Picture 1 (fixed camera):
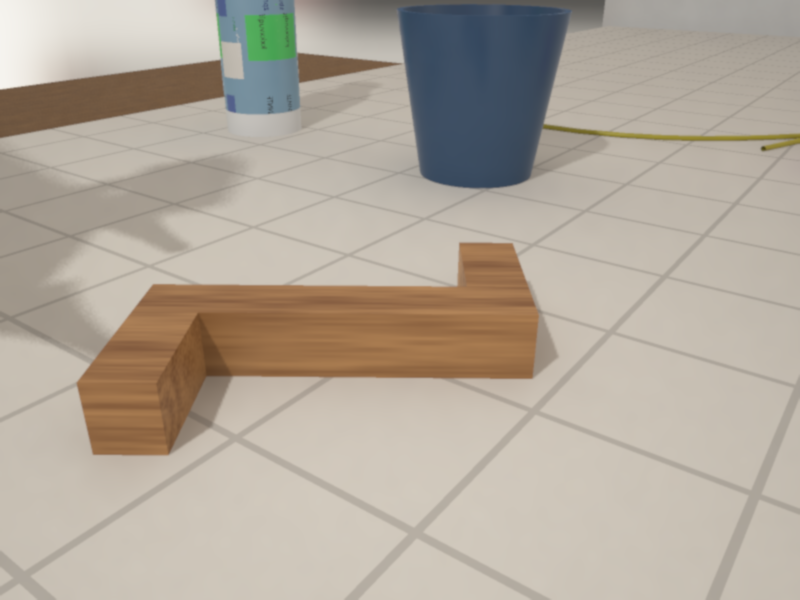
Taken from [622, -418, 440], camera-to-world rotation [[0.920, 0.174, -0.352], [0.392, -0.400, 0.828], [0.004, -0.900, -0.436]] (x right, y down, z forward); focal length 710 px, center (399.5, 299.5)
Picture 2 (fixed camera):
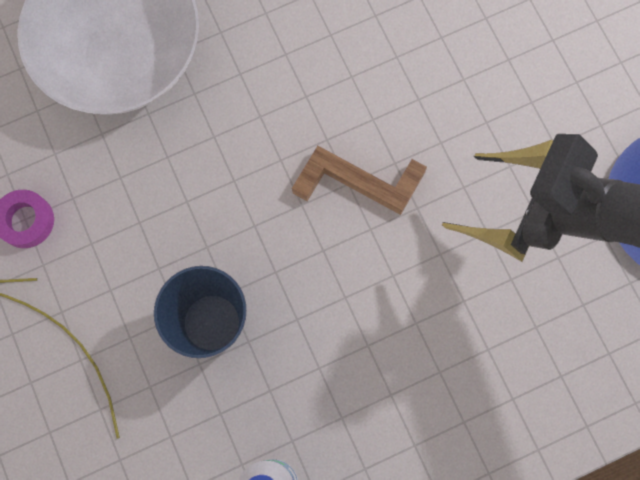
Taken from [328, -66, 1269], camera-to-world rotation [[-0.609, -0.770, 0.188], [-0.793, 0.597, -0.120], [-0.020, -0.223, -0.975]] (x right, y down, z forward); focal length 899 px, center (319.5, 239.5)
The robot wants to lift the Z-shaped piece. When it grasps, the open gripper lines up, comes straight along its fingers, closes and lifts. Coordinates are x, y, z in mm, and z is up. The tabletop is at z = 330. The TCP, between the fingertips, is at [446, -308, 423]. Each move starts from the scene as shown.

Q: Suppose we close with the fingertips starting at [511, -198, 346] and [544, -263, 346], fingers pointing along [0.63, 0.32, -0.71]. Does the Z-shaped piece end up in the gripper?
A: Yes

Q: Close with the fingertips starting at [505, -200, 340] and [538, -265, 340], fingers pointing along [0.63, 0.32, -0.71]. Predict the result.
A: It's held firmly, and lifts cleanly.

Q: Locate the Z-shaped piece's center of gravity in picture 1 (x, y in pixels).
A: [338, 330]

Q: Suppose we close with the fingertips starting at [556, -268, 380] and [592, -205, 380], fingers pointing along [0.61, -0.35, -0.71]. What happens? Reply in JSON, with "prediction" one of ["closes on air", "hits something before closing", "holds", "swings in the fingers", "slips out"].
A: {"prediction": "closes on air"}

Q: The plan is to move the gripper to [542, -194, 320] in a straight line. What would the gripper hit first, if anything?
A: The Z-shaped piece

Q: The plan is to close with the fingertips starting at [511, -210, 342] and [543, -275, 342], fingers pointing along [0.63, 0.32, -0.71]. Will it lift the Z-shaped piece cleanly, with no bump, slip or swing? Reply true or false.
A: true
